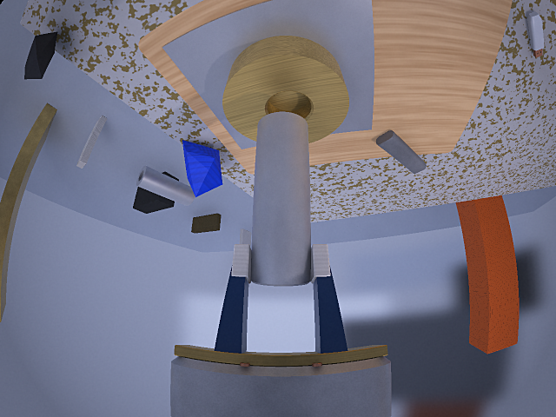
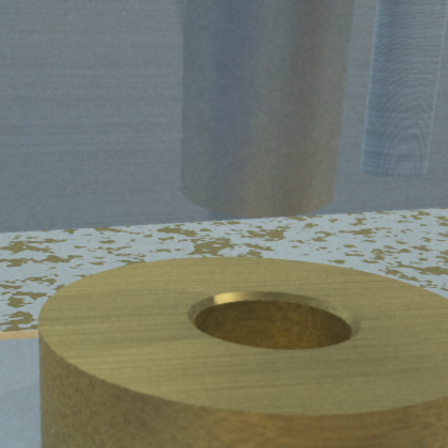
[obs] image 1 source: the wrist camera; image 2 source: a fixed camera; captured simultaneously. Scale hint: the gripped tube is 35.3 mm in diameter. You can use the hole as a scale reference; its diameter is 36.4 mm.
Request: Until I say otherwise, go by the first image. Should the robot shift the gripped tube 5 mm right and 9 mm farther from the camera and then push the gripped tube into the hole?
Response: No. Swing the gripped tube's back end 8 deg closer to the camera, pivoting on its tip. Then make that move, and push it straight in.

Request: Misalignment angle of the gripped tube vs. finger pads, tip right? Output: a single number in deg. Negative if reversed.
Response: 1
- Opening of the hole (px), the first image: (289, 109)
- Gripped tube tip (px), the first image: (282, 126)
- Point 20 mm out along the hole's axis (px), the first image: (289, 126)
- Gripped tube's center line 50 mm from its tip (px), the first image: (281, 194)
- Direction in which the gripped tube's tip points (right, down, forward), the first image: [0.01, -0.98, 0.20]
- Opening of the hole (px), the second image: (272, 317)
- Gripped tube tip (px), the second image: (256, 189)
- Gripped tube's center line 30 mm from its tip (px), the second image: (265, 55)
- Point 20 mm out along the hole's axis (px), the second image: (279, 233)
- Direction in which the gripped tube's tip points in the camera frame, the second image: [0.00, 0.88, 0.48]
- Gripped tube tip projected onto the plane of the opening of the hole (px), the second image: (249, 304)
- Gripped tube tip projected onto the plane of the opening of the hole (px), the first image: (282, 101)

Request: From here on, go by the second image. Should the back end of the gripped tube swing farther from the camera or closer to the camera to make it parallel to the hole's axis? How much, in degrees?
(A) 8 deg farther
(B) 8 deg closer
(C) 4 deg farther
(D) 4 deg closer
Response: A

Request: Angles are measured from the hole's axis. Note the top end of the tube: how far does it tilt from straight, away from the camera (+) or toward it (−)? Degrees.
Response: -8°

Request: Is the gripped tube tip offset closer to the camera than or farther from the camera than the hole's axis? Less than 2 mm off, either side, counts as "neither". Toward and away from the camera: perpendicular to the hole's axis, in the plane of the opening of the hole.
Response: Farther

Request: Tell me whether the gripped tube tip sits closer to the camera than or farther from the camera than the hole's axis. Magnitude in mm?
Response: Farther, 8 mm
